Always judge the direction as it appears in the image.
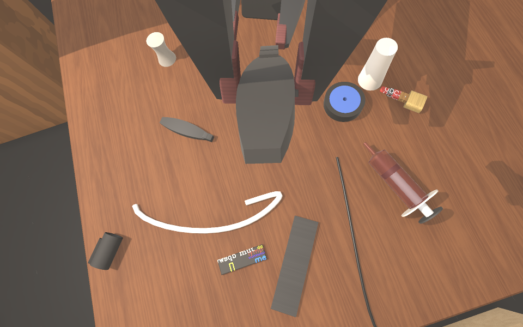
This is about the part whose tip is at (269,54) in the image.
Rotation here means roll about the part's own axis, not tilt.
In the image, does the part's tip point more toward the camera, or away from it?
away
